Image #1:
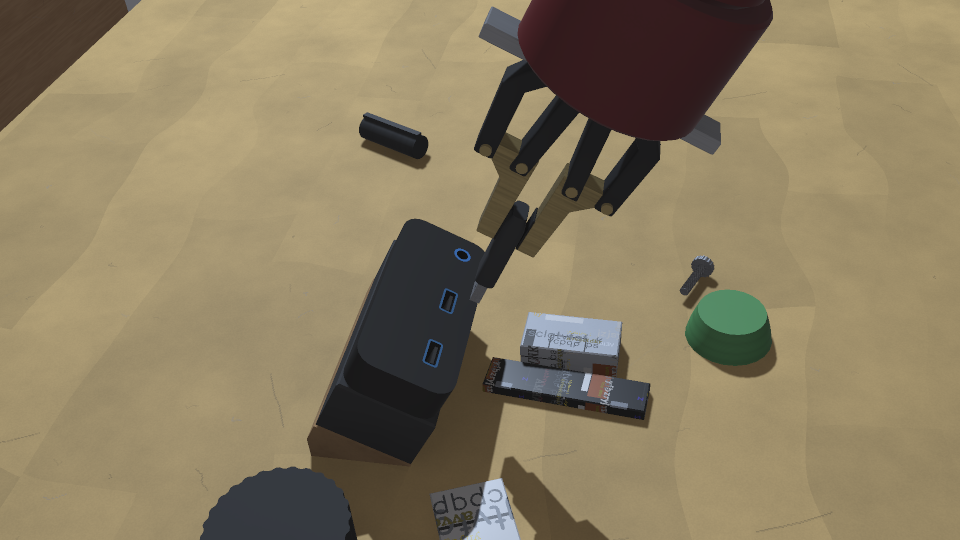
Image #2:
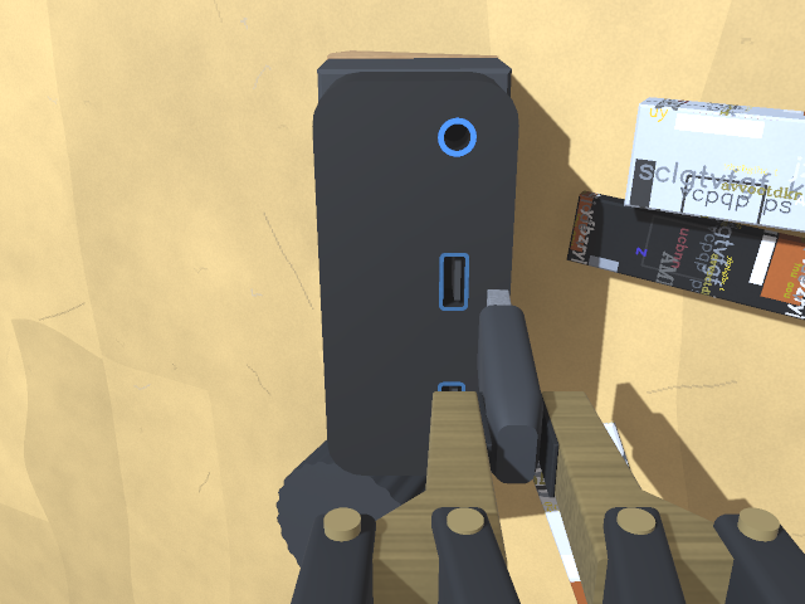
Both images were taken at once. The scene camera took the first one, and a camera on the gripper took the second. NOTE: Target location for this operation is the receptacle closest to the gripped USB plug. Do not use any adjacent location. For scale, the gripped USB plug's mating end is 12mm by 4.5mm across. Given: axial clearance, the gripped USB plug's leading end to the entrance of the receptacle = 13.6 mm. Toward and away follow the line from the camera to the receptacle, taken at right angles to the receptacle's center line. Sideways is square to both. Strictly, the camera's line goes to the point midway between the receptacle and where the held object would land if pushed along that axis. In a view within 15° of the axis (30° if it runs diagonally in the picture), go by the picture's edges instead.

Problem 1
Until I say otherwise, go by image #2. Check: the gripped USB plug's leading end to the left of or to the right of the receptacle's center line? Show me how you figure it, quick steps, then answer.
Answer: Leading end at (496, 314), receptacle at (453, 282)
Gap along the axis ≈ 13.6 mm
Pushed straight in, it lands at (490, 291)
Its miss has a component of 33.1 px to the right
Scale that way ≈ 4.36 px/mm
Offset = 33.1 / 4.36 = 7.6 mm
So: right
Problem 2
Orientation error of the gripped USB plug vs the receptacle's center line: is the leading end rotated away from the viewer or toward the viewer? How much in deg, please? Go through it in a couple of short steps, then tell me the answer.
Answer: If it were straight, the gripped USB plug would be seen about 24° from end-on
It's seen about 25° from end-on
Its back end leans 25 - 24 = 1° away from the viewer, so its leading end points toward the viewer
So: toward, 1 degree
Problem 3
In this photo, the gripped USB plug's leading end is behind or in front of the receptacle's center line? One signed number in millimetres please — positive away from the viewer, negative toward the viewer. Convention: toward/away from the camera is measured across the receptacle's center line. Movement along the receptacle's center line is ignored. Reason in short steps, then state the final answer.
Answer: Image #2: leading end at (496, 314), receptacle at (453, 282)
Image #1: leading end at (476, 292), receptacle at (448, 301)
Let g be the gap along the axis, d the offset away from image #2's camera, and s the offset to the right in image #2
s ≈ 7.6 mm
In image #2 it looks 8.5 mm out along the axis: 0.36 g + 0.93 d - 0.06 s = 8.5
In image #1 it looks 9.4 mm out along the axis: 0.74 g - 0.62 d + 0.27 s = 9.4
Solving: g = 13.6 mm, d = 4.4 mm
So: 4.4
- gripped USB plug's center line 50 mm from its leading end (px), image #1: (520, 212)
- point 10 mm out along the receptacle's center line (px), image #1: (457, 286)
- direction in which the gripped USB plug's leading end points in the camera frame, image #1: [-0.35, 0.65, 0.67]
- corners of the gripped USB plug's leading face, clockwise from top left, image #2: (487, 289), (508, 289), (505, 340), (485, 339)
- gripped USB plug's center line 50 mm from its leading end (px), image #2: (515, 450)
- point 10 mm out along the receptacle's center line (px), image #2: (456, 298)
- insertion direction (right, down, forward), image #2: [0.00, -0.38, 0.93]
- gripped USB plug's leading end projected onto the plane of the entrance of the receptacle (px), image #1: (464, 312)
